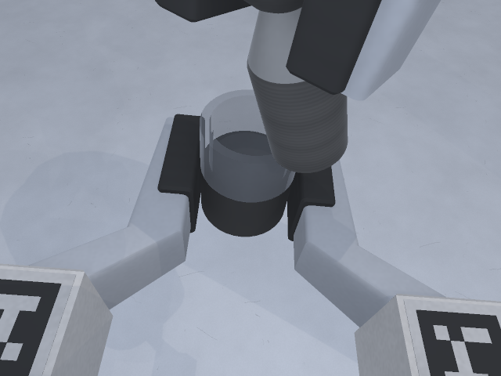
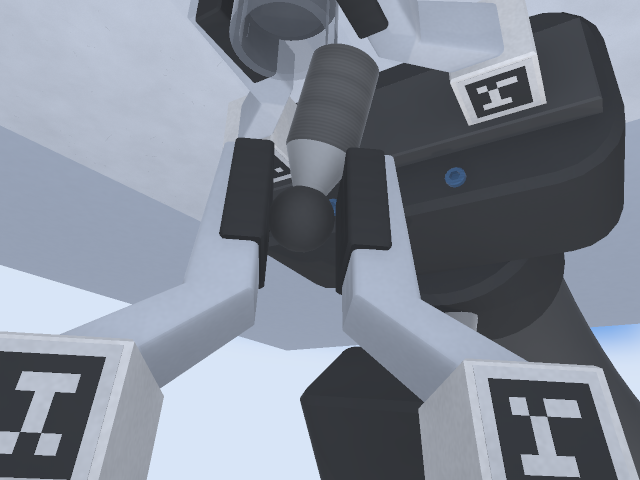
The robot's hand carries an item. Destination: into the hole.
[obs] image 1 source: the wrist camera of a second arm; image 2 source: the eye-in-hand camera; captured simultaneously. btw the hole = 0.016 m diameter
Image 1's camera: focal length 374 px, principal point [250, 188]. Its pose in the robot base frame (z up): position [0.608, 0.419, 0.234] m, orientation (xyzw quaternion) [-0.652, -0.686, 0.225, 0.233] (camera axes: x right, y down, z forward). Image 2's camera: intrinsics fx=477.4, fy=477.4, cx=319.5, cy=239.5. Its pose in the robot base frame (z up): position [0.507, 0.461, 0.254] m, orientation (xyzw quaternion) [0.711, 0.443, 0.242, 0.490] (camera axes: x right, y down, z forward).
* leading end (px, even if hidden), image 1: [308, 143]
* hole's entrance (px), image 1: [253, 123]
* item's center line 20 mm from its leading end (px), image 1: [292, 38]
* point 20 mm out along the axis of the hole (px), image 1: [267, 17]
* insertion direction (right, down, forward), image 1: [-0.09, 0.61, 0.79]
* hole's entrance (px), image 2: [283, 41]
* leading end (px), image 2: [346, 64]
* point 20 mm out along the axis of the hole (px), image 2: [275, 129]
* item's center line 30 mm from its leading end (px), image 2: [301, 218]
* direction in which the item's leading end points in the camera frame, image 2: [0.26, -0.94, 0.21]
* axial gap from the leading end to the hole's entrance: 3 mm
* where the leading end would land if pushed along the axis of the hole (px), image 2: [346, 50]
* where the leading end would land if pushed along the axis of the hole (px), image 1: [304, 157]
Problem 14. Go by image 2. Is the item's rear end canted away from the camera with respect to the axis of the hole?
yes
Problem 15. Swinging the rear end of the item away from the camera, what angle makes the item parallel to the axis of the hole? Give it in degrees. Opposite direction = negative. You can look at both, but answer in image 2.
-14
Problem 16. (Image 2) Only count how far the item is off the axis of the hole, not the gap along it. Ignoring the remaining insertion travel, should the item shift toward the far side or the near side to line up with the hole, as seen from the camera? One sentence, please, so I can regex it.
It should shift toward the near side.
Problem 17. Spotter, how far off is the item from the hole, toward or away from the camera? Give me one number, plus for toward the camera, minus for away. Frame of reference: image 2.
-1 mm
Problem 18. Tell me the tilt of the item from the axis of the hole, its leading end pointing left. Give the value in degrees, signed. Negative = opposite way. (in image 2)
-12
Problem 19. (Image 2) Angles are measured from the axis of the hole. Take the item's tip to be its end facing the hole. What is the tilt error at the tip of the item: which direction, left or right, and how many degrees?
Right, 12°
